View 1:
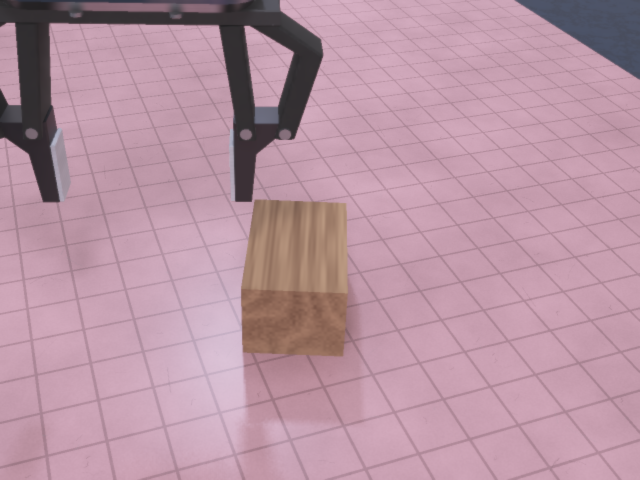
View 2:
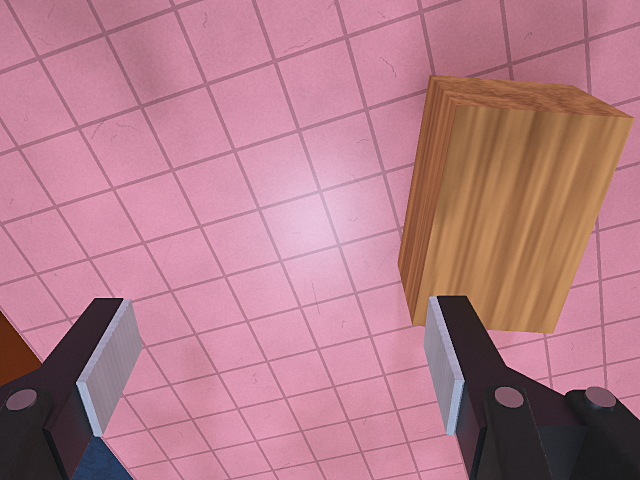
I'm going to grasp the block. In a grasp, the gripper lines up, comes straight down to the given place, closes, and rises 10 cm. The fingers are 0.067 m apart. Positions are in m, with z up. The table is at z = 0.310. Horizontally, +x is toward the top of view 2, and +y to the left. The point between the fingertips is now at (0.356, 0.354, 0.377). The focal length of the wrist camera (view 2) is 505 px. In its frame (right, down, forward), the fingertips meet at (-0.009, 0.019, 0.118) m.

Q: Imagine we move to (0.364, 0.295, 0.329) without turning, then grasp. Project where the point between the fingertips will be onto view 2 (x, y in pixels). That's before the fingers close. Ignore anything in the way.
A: (485, 203)

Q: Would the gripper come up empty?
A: No.

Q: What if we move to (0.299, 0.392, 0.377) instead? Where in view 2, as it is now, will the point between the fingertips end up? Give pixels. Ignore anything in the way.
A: (159, 477)

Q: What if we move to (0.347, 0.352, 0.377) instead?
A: (293, 350)
